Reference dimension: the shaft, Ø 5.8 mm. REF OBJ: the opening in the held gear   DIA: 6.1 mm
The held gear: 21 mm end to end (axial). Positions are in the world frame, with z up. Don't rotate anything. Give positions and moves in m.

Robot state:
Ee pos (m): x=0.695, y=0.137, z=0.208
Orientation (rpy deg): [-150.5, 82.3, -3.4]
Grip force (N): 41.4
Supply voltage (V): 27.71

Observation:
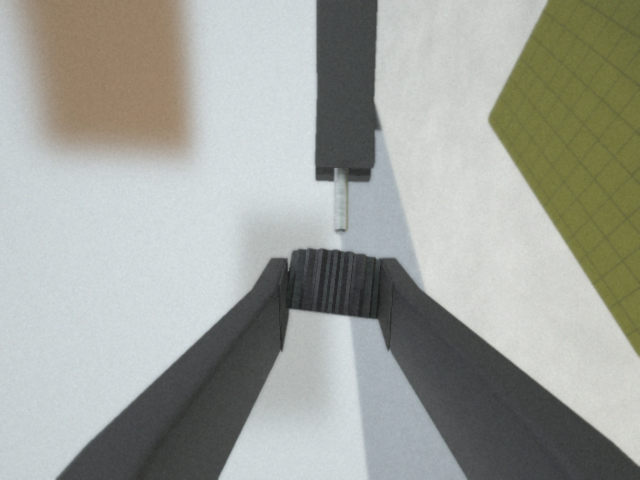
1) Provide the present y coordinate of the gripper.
0.137
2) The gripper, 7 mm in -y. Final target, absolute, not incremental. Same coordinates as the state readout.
x=0.695, y=0.130, z=0.208
